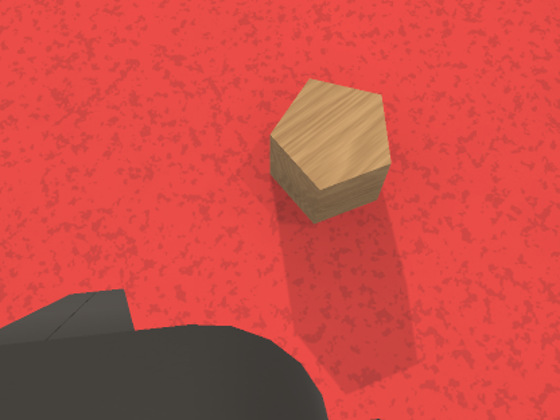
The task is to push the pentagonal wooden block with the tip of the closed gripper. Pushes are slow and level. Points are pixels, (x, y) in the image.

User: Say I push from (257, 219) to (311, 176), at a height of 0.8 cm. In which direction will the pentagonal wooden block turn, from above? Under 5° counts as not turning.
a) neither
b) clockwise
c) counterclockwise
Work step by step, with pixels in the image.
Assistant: In the image, it goes mostly right.
The center of mass is at (330, 152). Projected to the push's height, it's at (328, 163).
The push's line passes through the center of mass.
Pushing right, through the center of mass, slides it with almost no turn.
Answer: a
